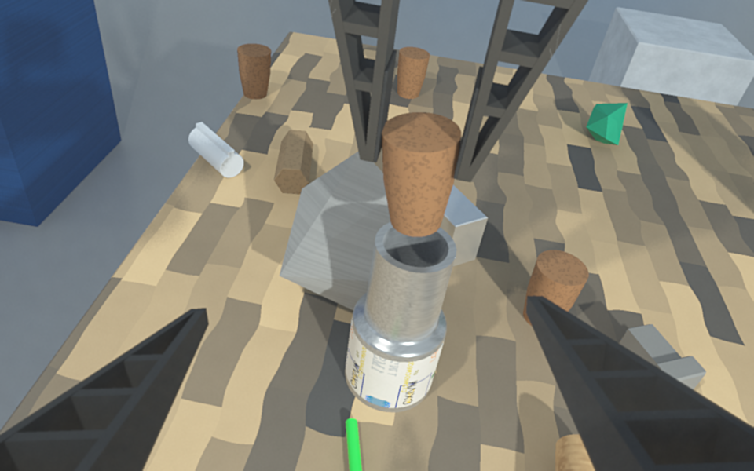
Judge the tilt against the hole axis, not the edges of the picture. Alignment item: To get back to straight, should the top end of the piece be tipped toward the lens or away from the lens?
The top end should be tipped 2° away from the lens.
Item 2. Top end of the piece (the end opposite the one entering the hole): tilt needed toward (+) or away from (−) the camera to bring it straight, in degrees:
-2°
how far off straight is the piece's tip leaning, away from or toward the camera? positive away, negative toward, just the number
+2°
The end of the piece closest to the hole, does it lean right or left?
It leans right.
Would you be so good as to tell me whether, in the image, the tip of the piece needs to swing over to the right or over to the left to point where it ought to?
It needs to swing 6° over to the left.
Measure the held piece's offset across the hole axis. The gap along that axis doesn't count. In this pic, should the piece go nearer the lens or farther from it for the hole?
Nearer
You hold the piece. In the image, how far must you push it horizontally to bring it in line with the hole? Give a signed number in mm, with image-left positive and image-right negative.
-2.0 mm
